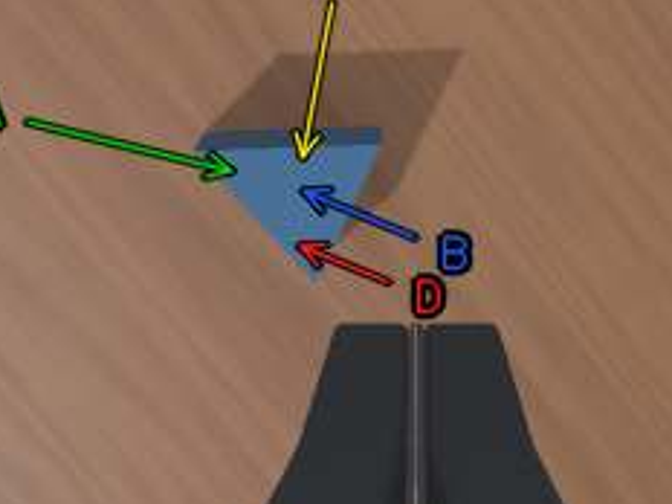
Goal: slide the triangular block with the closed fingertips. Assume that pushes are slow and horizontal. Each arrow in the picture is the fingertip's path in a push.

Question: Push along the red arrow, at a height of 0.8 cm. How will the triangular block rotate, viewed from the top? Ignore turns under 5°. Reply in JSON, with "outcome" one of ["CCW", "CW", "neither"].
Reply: {"outcome": "CW"}
